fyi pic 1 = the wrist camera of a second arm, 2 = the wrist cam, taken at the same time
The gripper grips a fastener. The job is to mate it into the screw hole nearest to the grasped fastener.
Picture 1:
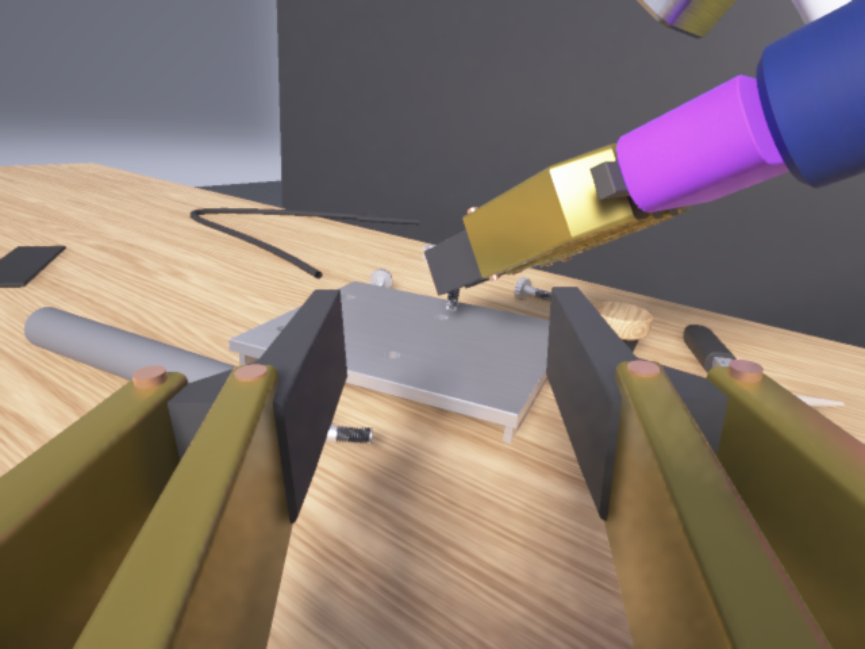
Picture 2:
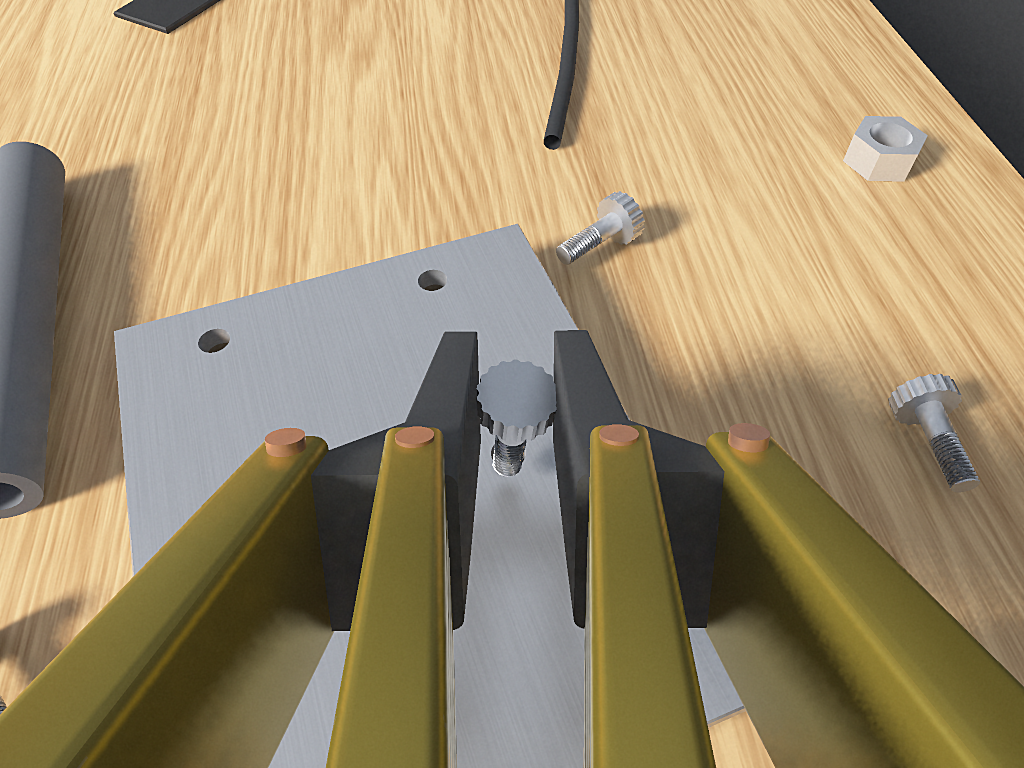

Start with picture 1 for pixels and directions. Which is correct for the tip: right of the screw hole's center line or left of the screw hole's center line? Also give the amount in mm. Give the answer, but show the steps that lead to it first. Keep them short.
Tip at [451, 308], screw hole at [440, 317]
Gap along the axis ≈ 6.5 mm
Pushed straight in, it lands at [450, 320]
Its miss has a component of 9.5 px right
Scale that way ≈ 2.0 px/mm
Offset = 9.5 / 2.0 = 4.8 mm
Answer: right, 4.8 mm
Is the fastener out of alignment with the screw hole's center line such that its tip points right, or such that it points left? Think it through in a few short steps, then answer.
Tip at [451, 308]
10 mm back along its center line: [454, 289]
If it were straight, that would be at [452, 289]
The difference has a component of 1.4 px right
At about 2.05 px/mm, that's 1.4 / 2.05 = 0.7 mm
Its rear end leans asin(0.7 / 10) = 4° that way, so its tip points left
Answer: left
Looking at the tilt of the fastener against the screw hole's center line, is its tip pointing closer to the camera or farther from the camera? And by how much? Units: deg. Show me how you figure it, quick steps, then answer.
If it were straight, the fastener would be seen about 71° from end-on
It's seen about 74° from end-on
Its rear end leans 74 - 71 = 3° farther from the camera, so its tip points closer to the camera
Answer: closer, 3 deg
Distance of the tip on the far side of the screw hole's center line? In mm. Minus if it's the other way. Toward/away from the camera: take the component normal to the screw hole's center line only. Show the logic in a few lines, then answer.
Picture 1: tip at [451, 308], screw hole at [440, 317]
Picture 2: tip at [507, 464], screw hole at [508, 453]
Let g be the gap along the axis, d the offset away from picture 1's camera, and s the offset to the right in picture 1
s ≈ 4.8 mm
In picture 1 it looks 4.5 mm out along the axis: 0.94 g + 0.35 d = 4.5
In picture 2 it looks -0.3 mm across the axis (right is positive): 0.77 d + 0.64 s = -0.3
Solving: g = 6.4 mm, d = -4.4 mm
Answer: -4.4
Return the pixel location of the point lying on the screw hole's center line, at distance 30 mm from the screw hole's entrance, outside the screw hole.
[445, 259]
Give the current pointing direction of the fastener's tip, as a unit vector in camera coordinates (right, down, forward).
[-0.14, 0.94, 0.30]
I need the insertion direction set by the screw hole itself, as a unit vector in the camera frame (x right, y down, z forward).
[-0.07, 0.93, 0.37]
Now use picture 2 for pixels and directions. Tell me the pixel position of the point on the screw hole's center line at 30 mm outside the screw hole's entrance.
[506, 366]
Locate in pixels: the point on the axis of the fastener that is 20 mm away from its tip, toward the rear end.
[515, 408]
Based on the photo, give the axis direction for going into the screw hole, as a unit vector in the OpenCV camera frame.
[0.01, 0.59, 0.81]
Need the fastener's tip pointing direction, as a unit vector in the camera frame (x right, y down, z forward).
[-0.08, 0.58, 0.81]
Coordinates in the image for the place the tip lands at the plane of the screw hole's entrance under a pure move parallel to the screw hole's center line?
[507, 480]
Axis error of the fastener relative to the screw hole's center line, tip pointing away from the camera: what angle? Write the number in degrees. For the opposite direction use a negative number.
1
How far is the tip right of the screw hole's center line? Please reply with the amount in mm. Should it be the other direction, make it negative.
-0.4
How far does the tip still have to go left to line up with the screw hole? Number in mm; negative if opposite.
-0.4
